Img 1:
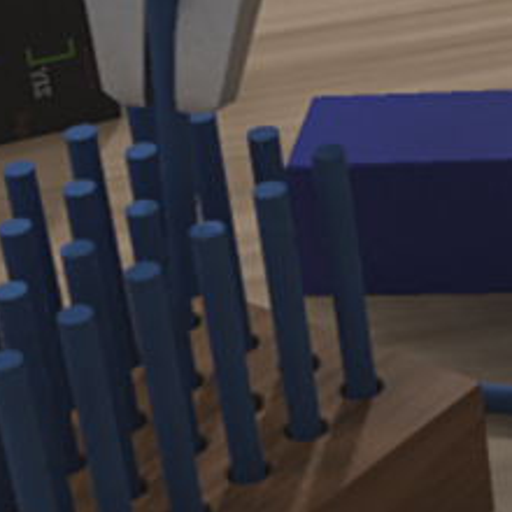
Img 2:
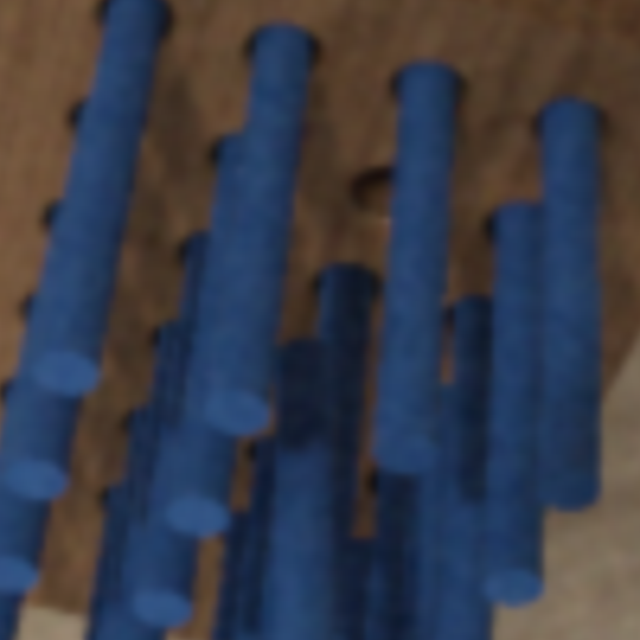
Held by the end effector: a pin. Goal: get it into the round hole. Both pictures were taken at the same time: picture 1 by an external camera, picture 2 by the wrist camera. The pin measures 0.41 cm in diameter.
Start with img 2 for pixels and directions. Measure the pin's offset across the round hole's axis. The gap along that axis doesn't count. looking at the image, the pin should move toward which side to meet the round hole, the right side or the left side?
the right side
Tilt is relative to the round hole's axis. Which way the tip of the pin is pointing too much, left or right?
It points too much to the left.
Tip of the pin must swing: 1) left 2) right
2
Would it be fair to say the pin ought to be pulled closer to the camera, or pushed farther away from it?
pulled
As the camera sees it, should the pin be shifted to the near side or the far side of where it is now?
the near side
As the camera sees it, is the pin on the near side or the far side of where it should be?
the far side
